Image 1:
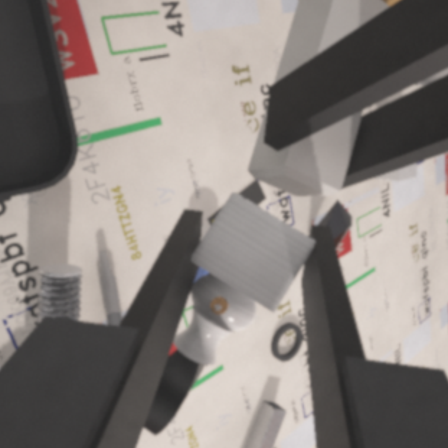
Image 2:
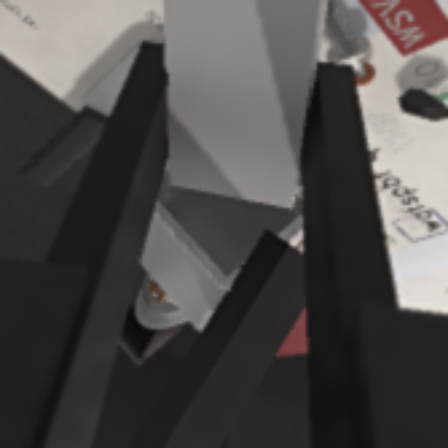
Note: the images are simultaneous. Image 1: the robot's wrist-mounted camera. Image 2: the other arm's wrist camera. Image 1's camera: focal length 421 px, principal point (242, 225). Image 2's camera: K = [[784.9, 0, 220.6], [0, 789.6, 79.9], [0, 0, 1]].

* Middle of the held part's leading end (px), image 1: (272, 222)
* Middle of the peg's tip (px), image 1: (290, 186)
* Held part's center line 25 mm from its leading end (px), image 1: (226, 297)
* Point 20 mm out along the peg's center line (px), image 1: (271, 251)
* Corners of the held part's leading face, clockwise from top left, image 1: (231, 190), (317, 241), (305, 250), (236, 208)
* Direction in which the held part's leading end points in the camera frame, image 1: [0.53, -0.84, 0.11]
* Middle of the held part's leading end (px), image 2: (228, 197)
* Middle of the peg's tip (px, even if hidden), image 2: (243, 158)
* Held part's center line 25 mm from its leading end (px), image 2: (201, 252)
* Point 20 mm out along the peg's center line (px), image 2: (239, 227)
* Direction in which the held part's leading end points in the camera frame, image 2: [0.22, -0.58, -0.78]
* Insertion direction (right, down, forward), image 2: [0.02, -0.72, -0.69]
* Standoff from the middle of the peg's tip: 12 mm
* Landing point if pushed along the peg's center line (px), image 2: (230, 154)
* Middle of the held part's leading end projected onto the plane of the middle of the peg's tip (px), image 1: (283, 184)
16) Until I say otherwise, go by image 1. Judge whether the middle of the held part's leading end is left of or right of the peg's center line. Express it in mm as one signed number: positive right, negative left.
-2
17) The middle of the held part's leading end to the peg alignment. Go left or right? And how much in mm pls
2 mm right
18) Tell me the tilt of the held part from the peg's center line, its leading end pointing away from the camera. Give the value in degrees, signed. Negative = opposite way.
+2
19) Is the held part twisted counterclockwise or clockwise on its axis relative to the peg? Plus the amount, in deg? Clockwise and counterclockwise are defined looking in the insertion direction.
32 degrees counterclockwise
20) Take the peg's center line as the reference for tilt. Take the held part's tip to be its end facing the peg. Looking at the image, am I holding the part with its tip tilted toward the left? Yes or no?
No
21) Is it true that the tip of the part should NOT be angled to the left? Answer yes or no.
no
